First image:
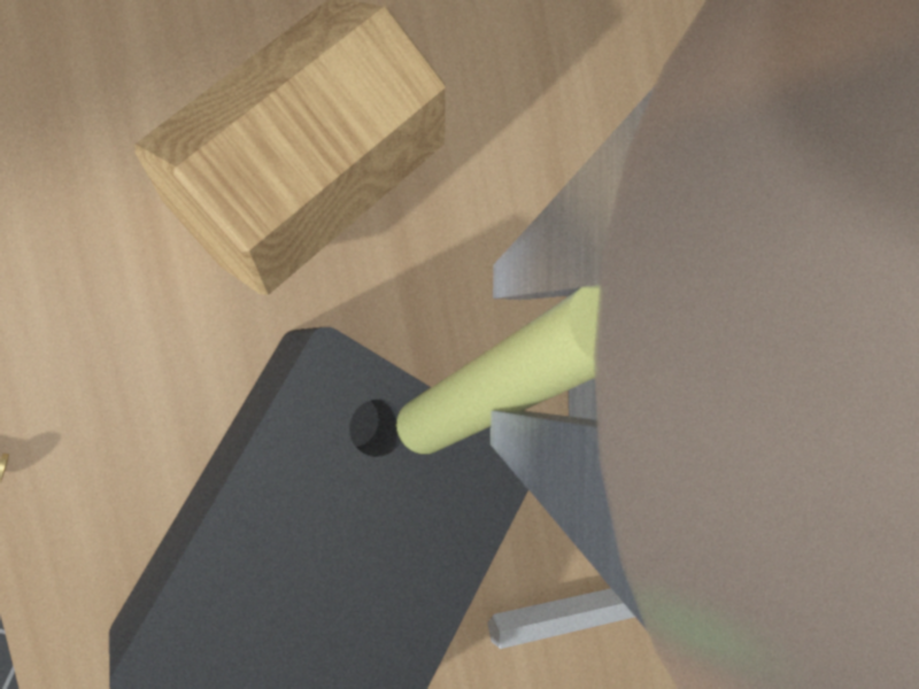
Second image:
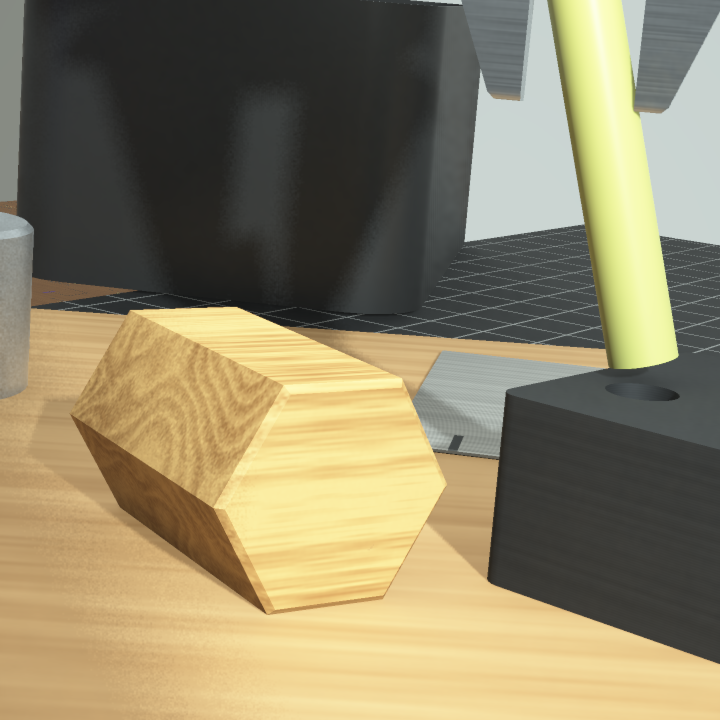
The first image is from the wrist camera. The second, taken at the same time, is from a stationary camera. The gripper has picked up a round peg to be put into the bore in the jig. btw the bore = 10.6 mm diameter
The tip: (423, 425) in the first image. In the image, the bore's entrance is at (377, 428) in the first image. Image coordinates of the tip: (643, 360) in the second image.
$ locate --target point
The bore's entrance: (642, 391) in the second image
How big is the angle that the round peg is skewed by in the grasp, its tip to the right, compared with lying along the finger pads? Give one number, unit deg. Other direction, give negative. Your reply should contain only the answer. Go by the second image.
15

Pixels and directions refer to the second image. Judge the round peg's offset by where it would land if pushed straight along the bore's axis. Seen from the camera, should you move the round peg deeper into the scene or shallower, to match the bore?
Shallower

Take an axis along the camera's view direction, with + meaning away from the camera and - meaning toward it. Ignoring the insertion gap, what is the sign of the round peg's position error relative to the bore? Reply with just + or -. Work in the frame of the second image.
+

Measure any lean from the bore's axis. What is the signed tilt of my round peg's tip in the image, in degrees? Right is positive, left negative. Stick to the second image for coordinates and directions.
16°

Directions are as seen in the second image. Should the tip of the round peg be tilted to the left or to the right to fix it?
The tip should be tilted to the left.

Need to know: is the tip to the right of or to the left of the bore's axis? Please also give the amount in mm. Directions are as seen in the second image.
left, 0.4 mm
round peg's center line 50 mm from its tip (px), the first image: (550, 355)
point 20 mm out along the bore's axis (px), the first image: (413, 438)
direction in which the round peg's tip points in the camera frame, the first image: [-0.37, 0.27, 0.89]
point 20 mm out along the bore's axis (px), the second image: (658, 252)
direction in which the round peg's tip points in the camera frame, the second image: [0.19, 0.97, 0.16]
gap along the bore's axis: 2.9 mm
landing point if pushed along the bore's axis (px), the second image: (641, 380)
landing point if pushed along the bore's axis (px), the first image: (418, 424)

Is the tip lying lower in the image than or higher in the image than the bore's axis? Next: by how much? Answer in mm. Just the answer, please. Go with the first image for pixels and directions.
higher, 2.6 mm

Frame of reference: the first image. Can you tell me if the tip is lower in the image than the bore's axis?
no

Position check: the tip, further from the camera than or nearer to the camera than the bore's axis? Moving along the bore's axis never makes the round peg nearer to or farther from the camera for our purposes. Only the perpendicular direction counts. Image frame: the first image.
further

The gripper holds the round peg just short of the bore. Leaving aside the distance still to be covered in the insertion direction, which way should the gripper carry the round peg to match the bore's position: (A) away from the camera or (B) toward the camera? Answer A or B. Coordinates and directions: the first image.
B
